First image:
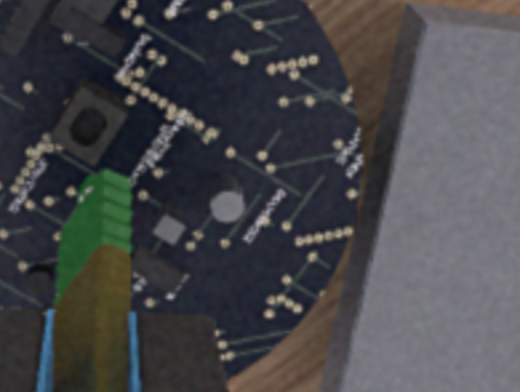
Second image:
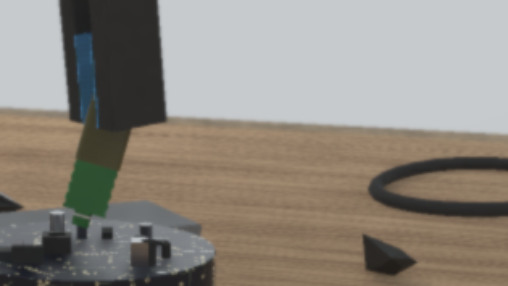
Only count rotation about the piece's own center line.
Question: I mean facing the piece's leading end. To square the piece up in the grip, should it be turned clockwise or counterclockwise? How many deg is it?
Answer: Clockwise, 26 deg
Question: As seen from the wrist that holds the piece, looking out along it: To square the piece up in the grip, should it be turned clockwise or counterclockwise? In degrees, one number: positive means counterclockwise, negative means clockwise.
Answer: 26
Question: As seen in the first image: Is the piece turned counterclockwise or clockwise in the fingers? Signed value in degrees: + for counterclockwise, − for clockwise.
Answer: -26
